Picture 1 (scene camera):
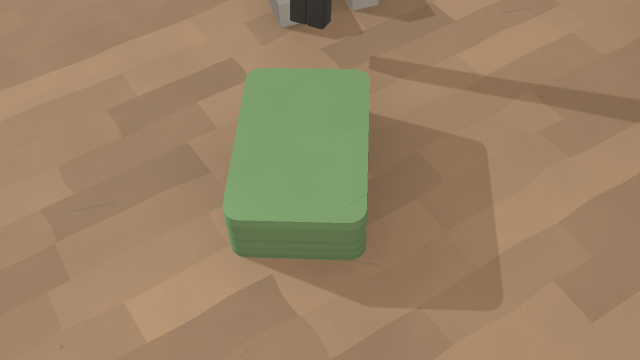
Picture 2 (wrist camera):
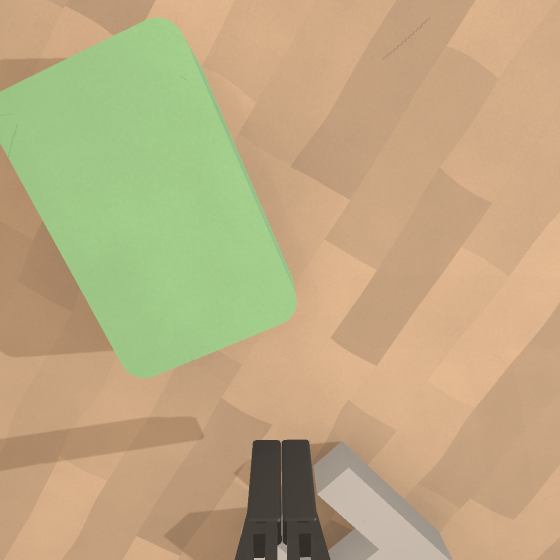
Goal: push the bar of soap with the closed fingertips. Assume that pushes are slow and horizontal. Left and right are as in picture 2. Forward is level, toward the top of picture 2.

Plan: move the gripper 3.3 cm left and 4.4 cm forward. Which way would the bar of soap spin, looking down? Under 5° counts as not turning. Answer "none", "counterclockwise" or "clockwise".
clockwise

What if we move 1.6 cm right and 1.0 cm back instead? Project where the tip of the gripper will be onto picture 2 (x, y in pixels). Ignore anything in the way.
[331, 476]

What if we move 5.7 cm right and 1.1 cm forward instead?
[462, 418]
